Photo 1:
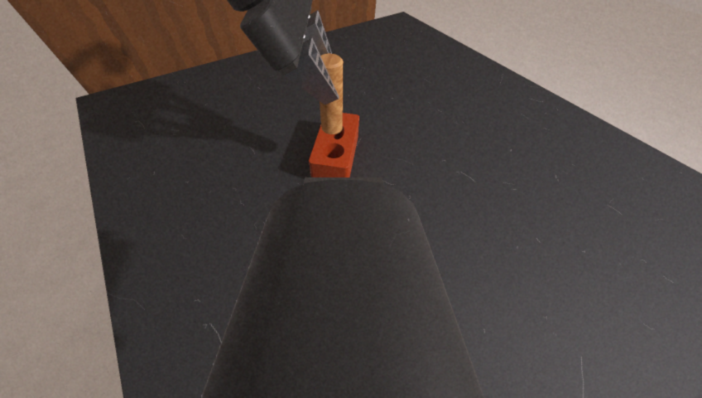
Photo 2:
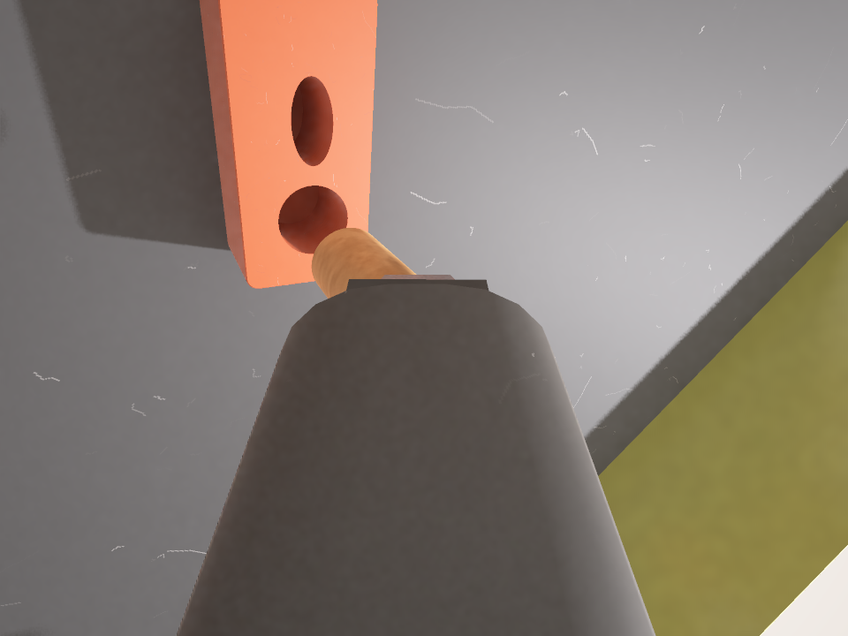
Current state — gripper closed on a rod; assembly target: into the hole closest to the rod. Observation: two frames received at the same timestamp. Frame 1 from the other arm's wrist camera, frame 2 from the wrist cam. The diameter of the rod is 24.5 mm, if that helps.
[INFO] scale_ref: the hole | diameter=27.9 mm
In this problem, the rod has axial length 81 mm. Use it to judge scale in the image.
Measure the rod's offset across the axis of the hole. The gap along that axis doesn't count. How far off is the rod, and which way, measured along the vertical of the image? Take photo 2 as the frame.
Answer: 1.0 mm toward the bottom

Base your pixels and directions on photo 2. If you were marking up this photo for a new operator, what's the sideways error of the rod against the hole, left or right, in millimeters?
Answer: Left, 1.3 mm

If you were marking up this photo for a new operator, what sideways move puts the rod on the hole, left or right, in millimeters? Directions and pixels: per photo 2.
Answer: Right, 1.3 mm
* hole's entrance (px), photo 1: (333, 150)
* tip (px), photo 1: (331, 128)
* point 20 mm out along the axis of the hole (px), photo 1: (333, 138)
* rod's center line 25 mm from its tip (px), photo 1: (331, 110)
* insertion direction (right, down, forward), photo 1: [-0.03, 0.57, 0.82]
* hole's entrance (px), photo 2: (314, 220)
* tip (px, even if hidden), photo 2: (345, 260)
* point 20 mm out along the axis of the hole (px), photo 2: (331, 239)
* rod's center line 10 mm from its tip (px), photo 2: (356, 272)
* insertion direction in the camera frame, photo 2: [-0.50, -0.48, 0.72]
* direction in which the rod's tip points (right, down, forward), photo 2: [-0.50, -0.48, 0.72]
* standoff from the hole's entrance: 36.4 mm
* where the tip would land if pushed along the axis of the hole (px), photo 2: (311, 223)
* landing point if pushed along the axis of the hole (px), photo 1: (332, 151)
